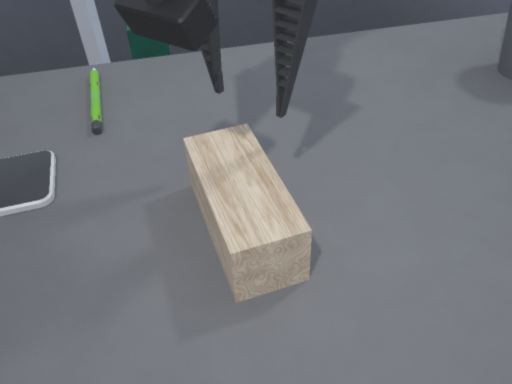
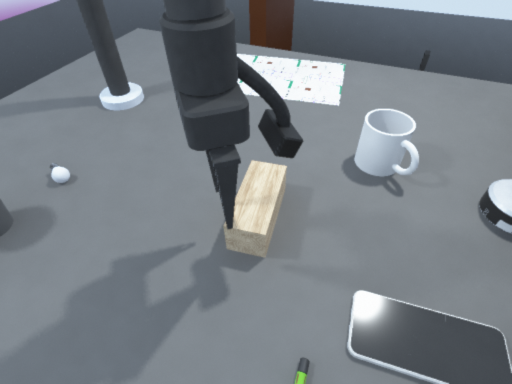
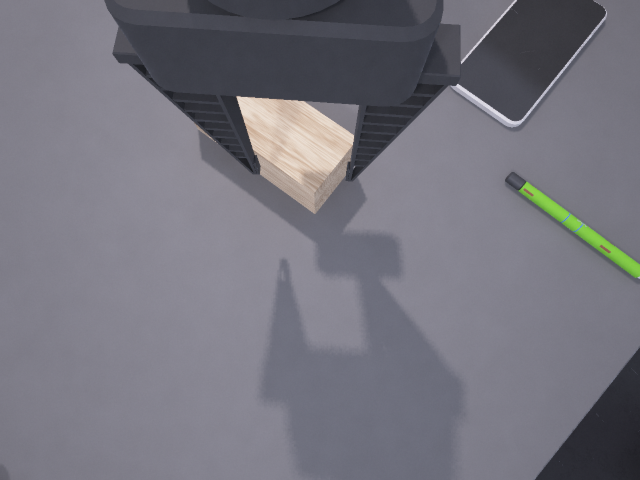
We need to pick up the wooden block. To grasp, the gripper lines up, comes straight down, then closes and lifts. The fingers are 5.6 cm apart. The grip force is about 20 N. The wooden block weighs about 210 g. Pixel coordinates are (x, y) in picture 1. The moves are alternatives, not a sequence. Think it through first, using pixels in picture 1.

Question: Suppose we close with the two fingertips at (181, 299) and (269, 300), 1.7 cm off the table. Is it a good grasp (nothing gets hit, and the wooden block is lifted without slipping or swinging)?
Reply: Way in: clear.
Between the pads: nothing. They close 0.7 cm to the side of it.
Answer: No.

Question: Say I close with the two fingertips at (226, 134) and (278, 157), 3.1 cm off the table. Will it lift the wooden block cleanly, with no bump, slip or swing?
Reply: Way in: clear.
The fingers overlap it by 1.9 cm from their tips.
They meet a corner or a slope.
That's too steep for friction to hold.
Answer: No.
